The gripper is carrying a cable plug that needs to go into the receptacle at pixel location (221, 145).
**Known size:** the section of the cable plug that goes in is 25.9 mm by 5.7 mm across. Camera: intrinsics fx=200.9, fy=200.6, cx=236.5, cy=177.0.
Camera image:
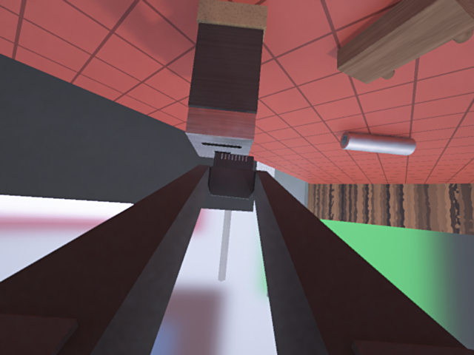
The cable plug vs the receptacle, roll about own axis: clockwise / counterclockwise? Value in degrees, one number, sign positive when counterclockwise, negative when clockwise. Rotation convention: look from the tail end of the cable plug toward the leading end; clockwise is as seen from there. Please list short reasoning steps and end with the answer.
Across its leading end, its midline runs from (214, 152) to (254, 157)
Matched to the receptacle, that would run from (214, 152) to (254, 157)
So it's rolled about 0°
Answer: 0
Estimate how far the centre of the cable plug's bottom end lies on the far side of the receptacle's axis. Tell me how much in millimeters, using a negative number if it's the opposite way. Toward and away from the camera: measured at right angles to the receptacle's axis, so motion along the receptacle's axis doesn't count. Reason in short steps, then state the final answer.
Leading end at (234, 155), receptacle at (221, 145)
Gap along the axis ≈ 5.2 mm
Pushed straight in, it lands at (235, 147)
Its miss has a component of 0.7 px away from the camera
Scale that way ≈ 0.45 px/mm
Offset = 0.7 / 0.45 = 1.6 mm
Answer: 1.6
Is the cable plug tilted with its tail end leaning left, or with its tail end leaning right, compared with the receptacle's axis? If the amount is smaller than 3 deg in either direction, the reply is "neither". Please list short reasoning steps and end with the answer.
Leading end at (234, 155)
20 mm back along its center line: (231, 185)
If it were straight, that would be at (231, 185)
The difference has a component of 0.4 px left
At about 1.56 px/mm, that's 0.4 / 1.56 = 0.3 mm
Its tail end leans asin(0.3 / 20) = 1° that way, so its leading end points right
Answer: neither
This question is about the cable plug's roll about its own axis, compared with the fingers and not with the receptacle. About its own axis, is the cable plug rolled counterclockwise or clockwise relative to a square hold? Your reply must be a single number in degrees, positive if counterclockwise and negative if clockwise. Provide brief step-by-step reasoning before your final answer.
Across its leading end, its midline runs from (214, 152) to (254, 157)
Square in the fingers, that would run from (214, 152) to (254, 157)
So it's rolled about 0°
Answer: 0
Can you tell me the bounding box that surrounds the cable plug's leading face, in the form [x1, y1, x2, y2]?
[214, 152, 253, 158]
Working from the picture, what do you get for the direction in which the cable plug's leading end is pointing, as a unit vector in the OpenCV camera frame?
[0.10, -0.98, 0.14]
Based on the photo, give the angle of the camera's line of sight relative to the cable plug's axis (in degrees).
75
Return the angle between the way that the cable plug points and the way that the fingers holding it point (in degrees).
63
